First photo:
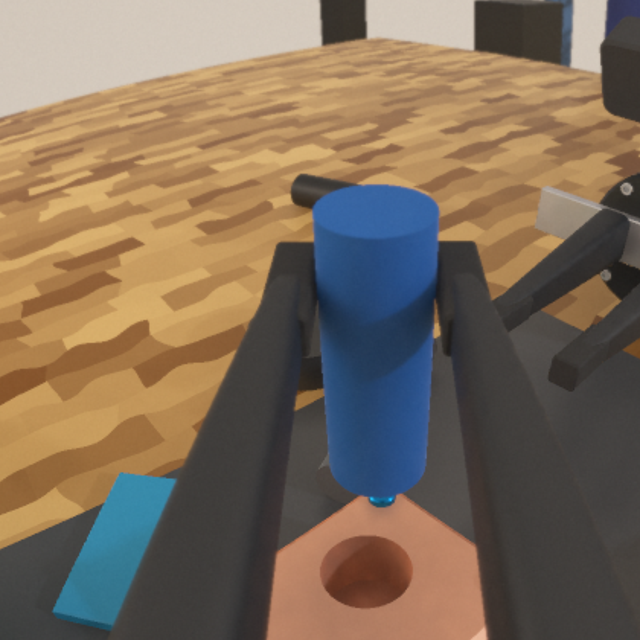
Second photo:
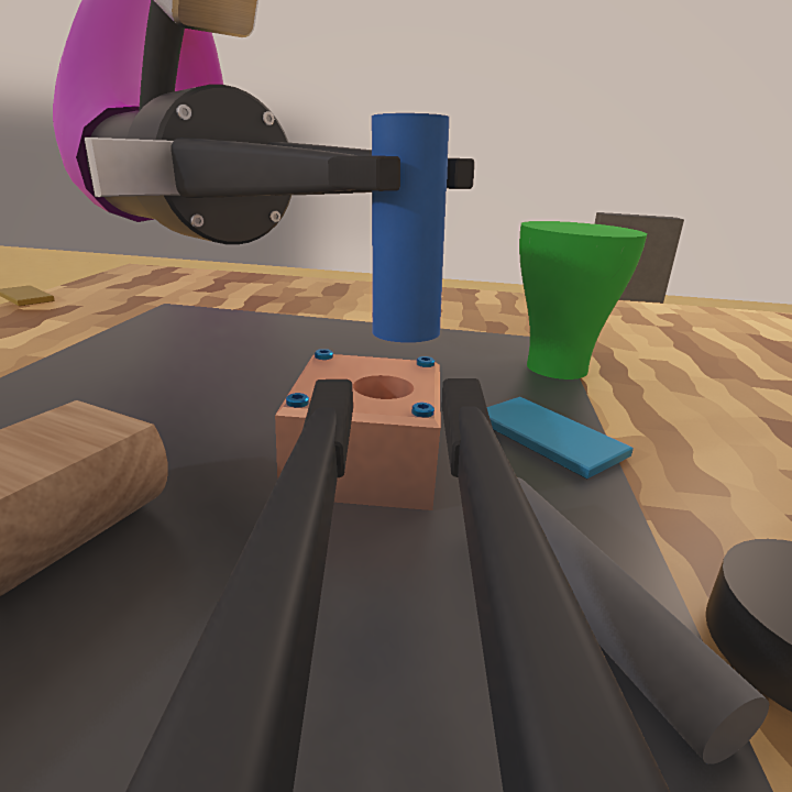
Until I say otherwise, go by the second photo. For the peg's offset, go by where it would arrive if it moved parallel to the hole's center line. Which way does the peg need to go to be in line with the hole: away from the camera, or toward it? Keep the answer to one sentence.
It needs to go away from the camera.
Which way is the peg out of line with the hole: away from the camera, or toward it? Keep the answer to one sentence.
It is out of line toward the camera.
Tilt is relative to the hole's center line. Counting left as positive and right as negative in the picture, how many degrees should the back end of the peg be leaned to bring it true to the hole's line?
-2°
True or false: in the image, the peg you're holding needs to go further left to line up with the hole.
True
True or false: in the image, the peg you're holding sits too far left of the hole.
False
